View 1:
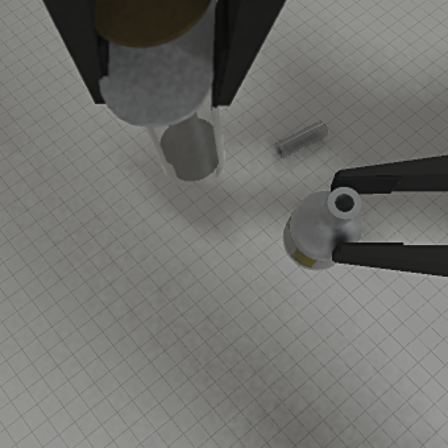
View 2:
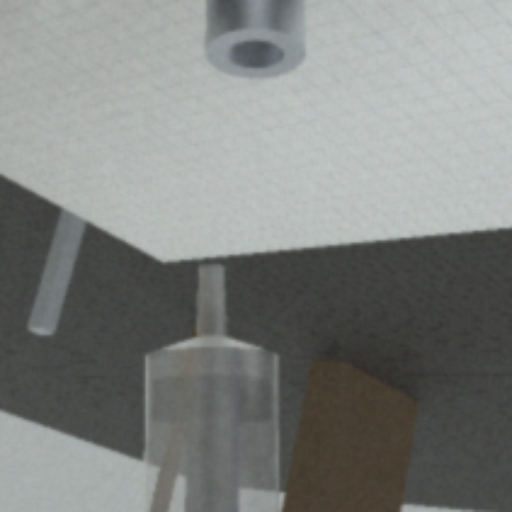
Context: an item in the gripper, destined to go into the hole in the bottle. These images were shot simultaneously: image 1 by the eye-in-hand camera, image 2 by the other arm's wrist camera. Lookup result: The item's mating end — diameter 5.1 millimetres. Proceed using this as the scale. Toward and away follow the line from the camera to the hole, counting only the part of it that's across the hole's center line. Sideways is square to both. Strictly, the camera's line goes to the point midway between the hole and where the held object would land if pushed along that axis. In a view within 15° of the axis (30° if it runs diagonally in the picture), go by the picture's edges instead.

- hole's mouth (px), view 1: (344, 202)
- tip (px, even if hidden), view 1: (197, 172)
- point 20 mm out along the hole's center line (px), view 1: (359, 184)
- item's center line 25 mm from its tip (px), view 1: (189, 145)
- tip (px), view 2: (211, 267)
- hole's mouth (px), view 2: (255, 54)
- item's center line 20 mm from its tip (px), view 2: (211, 388)
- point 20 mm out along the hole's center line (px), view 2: (254, 209)
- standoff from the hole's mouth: 9.7 mm
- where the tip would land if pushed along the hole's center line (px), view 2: (212, 212)
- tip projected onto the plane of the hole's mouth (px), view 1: (197, 182)
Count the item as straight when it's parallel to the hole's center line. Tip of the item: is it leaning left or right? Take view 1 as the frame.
Right.
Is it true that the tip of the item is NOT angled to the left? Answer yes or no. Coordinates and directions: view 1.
yes
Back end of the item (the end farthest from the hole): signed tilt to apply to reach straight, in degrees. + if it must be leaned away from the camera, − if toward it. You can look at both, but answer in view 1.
2.7°
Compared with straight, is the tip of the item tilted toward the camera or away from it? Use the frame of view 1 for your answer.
The tip is tilted 2.7° away from the camera.
